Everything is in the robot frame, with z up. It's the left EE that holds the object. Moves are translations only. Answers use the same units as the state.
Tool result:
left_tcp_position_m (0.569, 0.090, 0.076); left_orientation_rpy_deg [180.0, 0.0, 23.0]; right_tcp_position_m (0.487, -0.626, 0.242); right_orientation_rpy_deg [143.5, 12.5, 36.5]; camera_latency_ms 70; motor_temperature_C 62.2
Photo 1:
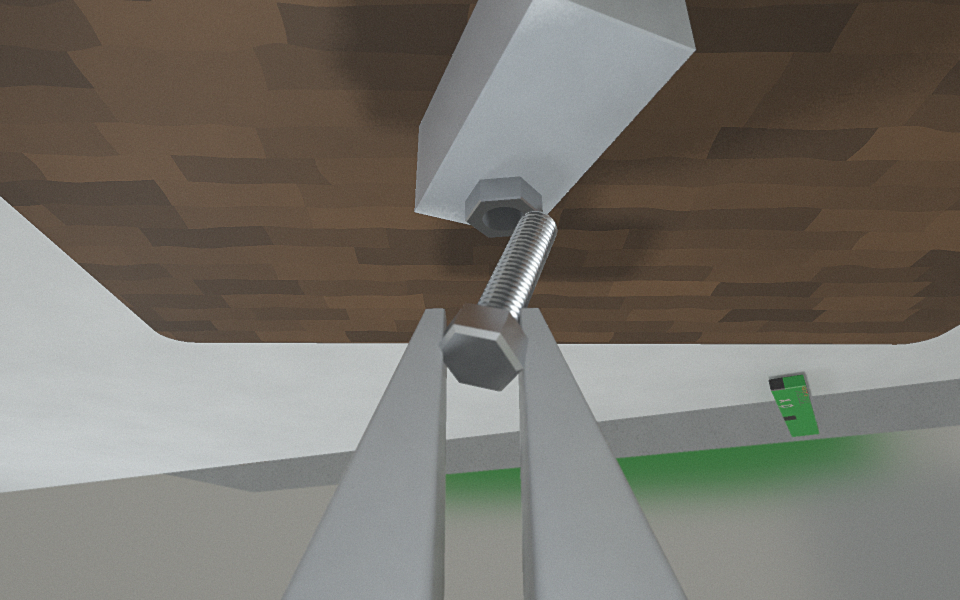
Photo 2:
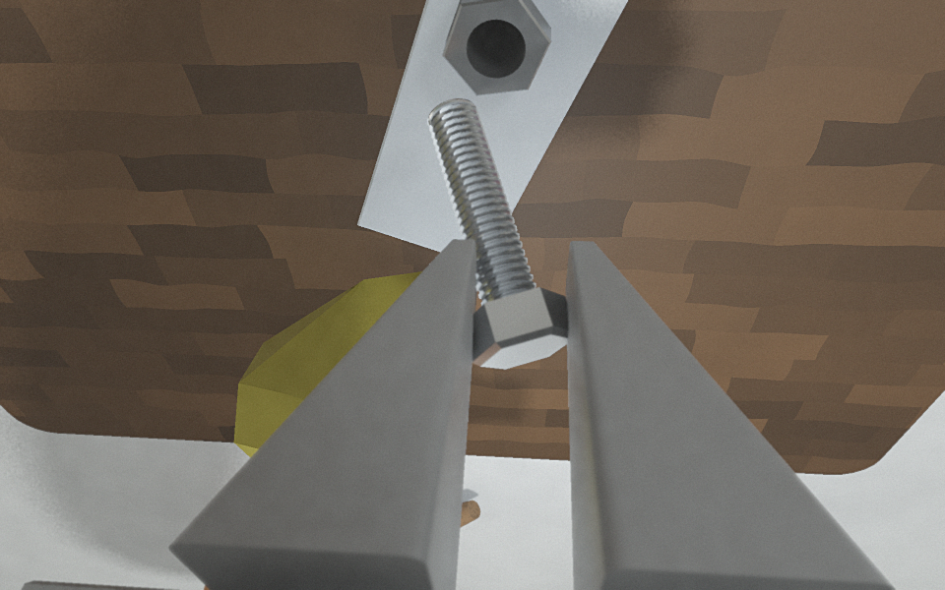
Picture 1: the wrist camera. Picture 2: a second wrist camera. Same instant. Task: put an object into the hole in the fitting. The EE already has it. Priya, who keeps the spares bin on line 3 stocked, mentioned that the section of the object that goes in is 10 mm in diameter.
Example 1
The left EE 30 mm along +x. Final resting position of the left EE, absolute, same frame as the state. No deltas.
(0.599, 0.090, 0.076)
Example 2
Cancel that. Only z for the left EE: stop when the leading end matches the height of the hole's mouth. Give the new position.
(0.569, 0.090, 0.068)
